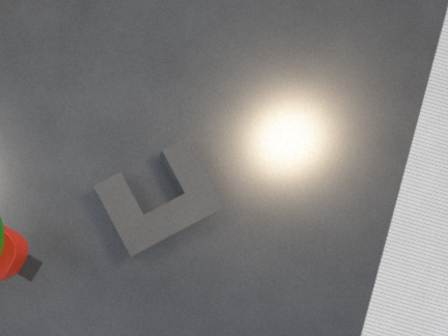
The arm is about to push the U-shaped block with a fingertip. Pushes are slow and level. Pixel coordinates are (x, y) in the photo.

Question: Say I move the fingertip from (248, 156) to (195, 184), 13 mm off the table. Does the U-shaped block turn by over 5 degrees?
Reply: No
